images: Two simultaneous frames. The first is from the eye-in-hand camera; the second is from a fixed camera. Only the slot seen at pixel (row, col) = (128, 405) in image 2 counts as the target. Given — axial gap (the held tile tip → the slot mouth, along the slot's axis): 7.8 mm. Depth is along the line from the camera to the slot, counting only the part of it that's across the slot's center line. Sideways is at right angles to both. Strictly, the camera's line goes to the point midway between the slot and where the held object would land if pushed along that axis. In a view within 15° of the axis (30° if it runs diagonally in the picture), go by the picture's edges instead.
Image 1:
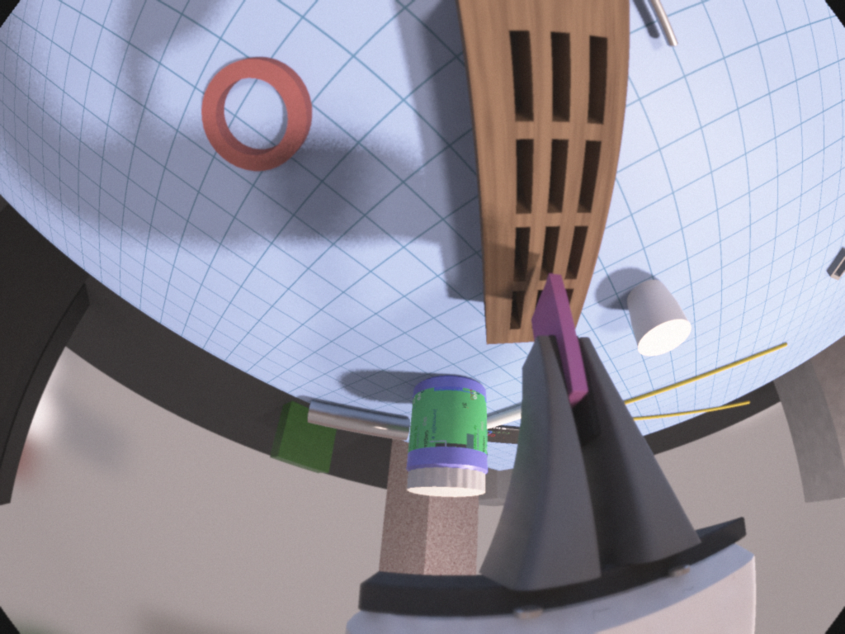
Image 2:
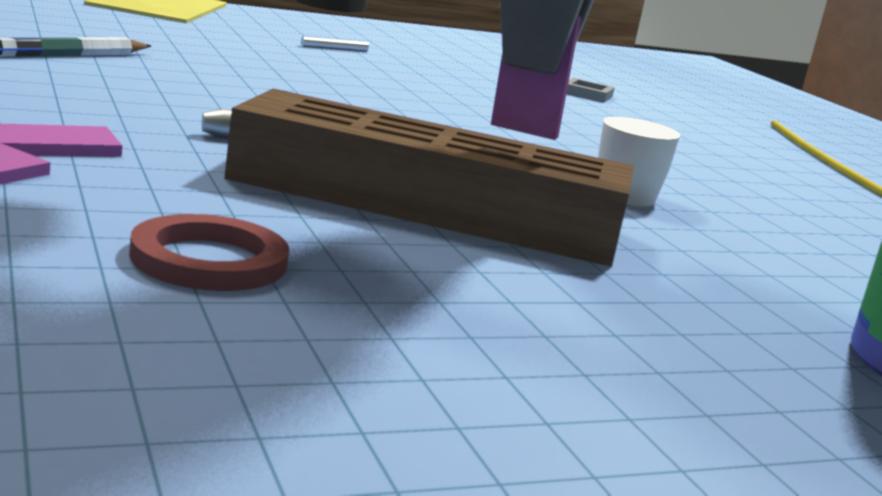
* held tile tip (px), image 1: [545, 298]
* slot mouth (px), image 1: [557, 178]
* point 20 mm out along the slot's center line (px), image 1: [580, 219]
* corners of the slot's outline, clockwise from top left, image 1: [551, 138], [568, 139], [562, 213], [546, 213]
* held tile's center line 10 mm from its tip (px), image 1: [549, 321]
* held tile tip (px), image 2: [524, 131]
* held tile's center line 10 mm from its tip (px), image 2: [529, 102]
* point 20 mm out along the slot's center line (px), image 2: [414, 70]
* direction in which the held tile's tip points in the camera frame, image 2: [-0.14, 0.93, 0.35]
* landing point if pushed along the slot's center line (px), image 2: [519, 154]
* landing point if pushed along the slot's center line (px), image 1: [541, 281]

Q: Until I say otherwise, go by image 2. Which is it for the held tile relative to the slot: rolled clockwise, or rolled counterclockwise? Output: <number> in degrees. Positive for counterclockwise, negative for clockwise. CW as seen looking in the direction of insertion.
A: -10

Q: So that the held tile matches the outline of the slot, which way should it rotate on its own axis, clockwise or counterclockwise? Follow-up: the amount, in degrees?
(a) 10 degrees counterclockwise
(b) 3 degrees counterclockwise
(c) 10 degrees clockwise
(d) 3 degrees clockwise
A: a

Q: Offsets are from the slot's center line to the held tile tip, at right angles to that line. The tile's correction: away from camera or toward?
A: Away from the camera.

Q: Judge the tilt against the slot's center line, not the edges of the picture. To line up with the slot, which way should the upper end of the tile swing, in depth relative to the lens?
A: Away from the lens

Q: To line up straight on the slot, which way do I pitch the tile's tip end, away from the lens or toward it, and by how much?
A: Toward the lens, 2°

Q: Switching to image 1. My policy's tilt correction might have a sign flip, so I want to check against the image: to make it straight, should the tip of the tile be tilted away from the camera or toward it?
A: The tip should be tilted toward the camera.

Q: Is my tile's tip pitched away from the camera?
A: Yes.

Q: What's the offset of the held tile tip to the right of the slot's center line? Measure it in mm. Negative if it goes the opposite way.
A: -16
